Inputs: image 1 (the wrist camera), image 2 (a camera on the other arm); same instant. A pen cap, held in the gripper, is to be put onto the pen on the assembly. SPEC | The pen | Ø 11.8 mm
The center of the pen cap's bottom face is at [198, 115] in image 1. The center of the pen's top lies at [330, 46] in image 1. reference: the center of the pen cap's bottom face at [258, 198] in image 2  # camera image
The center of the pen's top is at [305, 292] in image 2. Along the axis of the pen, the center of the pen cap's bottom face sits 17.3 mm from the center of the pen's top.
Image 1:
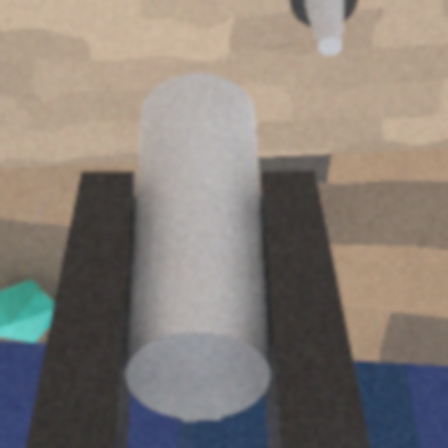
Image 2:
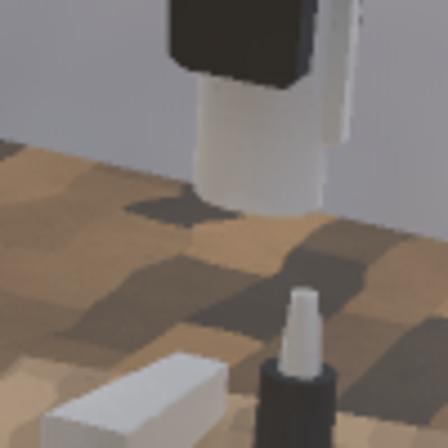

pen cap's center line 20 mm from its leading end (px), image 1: [198, 225]
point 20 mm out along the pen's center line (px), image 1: [343, 139]
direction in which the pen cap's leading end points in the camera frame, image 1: [0.00, -0.61, 0.79]
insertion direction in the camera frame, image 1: [0.00, -0.61, 0.79]
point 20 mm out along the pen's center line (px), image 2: [317, 146]
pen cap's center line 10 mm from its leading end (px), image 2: [263, 116]
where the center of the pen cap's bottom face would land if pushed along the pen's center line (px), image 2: [249, 332]
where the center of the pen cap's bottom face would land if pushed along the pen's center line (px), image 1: [198, 36]
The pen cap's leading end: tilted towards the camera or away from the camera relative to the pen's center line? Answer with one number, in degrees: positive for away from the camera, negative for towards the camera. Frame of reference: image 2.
0
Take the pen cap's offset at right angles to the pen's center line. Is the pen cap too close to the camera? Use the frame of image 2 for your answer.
Yes.
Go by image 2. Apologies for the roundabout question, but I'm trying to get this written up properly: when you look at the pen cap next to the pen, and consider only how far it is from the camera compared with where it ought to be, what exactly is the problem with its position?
It's too close to the camera
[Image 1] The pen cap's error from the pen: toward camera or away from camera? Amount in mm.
Toward camera, 3.7 mm.
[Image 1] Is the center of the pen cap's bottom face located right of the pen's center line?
no
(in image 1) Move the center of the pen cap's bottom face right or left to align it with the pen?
right
